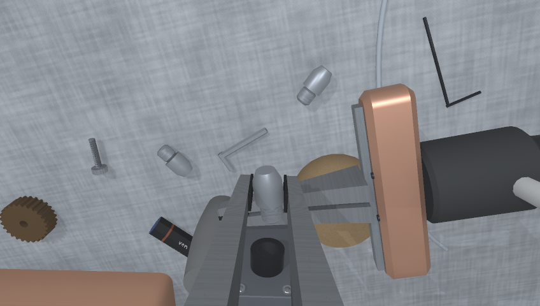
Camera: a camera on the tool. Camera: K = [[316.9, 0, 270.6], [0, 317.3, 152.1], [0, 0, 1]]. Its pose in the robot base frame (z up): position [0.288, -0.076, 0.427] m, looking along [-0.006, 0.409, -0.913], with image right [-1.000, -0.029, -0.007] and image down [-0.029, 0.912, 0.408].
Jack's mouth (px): (267, 248)
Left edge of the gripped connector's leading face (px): (265, 219)
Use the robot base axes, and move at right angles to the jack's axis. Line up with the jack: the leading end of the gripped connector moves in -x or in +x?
+x
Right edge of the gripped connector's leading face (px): (280, 218)
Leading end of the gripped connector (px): (273, 218)
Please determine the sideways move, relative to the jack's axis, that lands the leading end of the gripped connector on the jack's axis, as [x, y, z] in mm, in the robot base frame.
[2.8, 0.0, -13.5]
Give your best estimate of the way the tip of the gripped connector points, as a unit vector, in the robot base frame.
[-0.16, 0.99, -0.01]
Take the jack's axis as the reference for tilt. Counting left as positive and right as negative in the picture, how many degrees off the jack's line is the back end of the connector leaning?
9°
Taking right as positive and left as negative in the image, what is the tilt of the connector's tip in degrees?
9°
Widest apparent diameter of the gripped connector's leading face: 15 px
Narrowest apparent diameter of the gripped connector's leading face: 9 px
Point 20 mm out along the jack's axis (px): (268, 226)
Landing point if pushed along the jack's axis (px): (271, 262)
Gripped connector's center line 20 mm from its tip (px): (268, 192)
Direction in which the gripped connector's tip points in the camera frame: [0.13, 0.90, 0.41]
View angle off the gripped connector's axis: 54 degrees
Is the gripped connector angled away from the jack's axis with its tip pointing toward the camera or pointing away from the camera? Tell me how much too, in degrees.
0 degrees
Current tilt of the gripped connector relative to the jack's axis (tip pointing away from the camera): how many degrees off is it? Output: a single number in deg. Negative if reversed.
0
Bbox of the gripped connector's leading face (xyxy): [265, 214, 280, 223]
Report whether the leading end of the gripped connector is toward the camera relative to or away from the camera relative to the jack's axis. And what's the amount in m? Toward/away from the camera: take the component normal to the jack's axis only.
0.0135 m toward
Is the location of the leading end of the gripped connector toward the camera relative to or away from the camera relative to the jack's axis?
Toward
